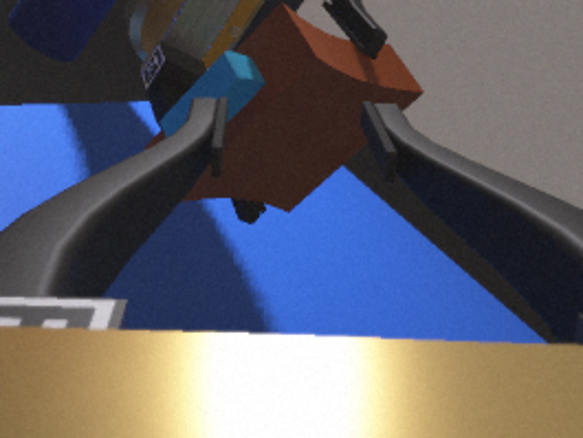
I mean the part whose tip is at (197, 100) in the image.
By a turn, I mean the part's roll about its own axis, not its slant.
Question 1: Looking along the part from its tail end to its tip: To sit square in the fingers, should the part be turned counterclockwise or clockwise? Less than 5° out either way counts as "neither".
Clockwise
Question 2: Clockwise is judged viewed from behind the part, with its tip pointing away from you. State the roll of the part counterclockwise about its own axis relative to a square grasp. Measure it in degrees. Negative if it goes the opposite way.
12
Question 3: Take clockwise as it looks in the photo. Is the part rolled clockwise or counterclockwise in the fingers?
Clockwise
